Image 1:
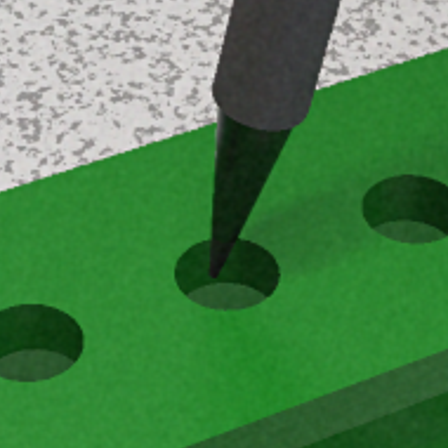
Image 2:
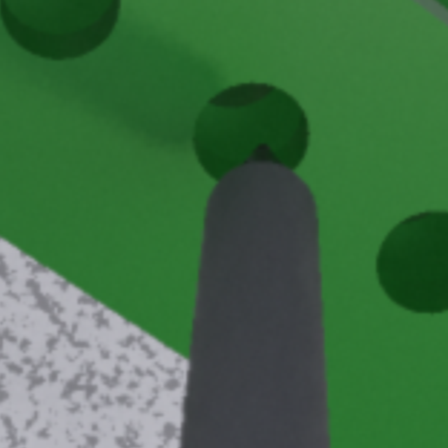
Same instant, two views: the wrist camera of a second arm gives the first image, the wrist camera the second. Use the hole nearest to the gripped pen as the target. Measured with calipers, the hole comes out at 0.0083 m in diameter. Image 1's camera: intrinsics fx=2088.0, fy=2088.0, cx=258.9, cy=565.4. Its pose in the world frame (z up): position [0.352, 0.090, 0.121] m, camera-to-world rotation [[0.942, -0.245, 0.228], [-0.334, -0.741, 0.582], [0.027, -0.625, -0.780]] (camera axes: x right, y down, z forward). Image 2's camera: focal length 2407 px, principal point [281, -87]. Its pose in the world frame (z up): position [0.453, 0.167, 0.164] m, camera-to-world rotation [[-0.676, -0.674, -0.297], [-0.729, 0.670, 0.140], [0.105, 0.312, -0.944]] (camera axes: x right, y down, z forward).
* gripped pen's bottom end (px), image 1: [213, 275]
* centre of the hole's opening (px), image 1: [227, 273]
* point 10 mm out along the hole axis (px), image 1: [229, 174]
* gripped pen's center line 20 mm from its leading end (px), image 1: [269, 66]
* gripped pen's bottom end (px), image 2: [263, 147]
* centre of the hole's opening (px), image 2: [251, 136]
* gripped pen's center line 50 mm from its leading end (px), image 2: [256, 400]
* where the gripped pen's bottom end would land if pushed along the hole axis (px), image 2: [263, 146]
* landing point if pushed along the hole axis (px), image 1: [213, 277]
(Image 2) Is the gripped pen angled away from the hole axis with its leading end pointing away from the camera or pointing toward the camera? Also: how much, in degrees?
away, 10°
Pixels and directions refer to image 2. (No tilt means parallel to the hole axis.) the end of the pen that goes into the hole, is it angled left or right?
right
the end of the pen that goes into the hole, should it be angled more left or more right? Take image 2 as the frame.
left
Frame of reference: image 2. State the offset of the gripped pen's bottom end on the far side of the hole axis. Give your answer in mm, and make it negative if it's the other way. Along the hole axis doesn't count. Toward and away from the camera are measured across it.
1.0
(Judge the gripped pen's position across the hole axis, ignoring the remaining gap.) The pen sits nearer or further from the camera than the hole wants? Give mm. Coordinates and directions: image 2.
Further, 1.0 mm.
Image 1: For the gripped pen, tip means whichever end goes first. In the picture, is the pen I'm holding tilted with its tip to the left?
Yes
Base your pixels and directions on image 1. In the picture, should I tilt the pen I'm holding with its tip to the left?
No
